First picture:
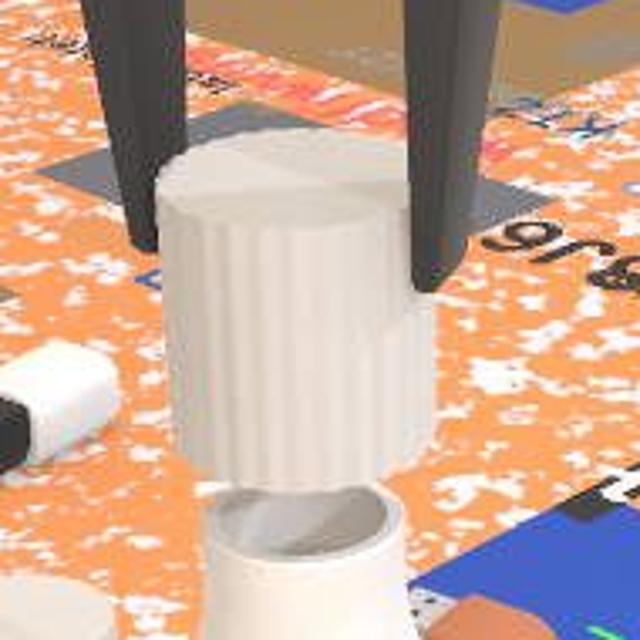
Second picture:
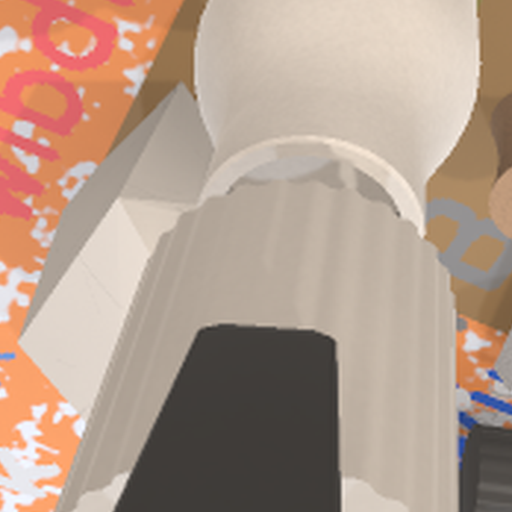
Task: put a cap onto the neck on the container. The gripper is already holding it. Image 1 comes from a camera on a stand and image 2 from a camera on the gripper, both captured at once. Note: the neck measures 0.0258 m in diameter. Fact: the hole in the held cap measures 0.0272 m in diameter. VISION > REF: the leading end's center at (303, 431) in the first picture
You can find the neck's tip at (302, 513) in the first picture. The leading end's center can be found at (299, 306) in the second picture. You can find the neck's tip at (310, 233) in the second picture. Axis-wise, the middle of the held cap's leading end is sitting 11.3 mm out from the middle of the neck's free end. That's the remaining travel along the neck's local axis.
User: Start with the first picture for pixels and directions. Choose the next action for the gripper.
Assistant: It's lined up and straight, so slide it straight on.
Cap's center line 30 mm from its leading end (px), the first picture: (296, 193)
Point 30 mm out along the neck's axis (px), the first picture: (296, 286)
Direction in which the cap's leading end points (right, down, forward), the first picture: [0.04, 0.82, 0.58]
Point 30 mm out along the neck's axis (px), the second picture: (272, 452)
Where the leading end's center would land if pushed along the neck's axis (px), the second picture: (311, 236)
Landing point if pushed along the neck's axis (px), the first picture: (305, 513)
